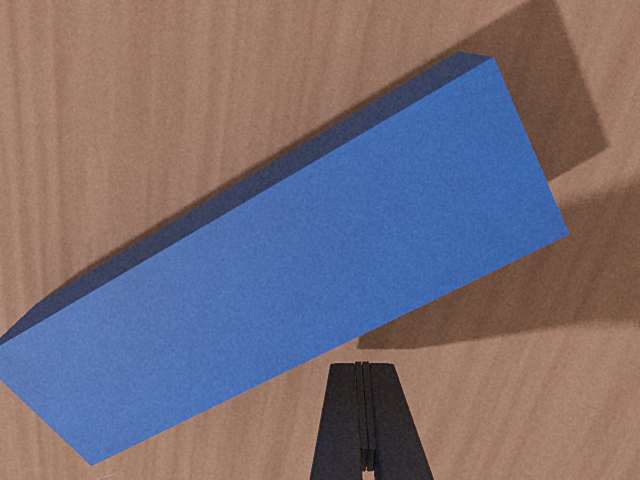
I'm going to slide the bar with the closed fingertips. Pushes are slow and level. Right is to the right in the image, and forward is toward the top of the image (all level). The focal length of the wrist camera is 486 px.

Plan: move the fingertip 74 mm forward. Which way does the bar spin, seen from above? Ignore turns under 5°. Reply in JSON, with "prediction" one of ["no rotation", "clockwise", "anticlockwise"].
{"prediction": "anticlockwise"}

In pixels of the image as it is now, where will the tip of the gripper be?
(371, 109)

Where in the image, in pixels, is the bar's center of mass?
(261, 274)

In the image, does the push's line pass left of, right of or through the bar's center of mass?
Right of it
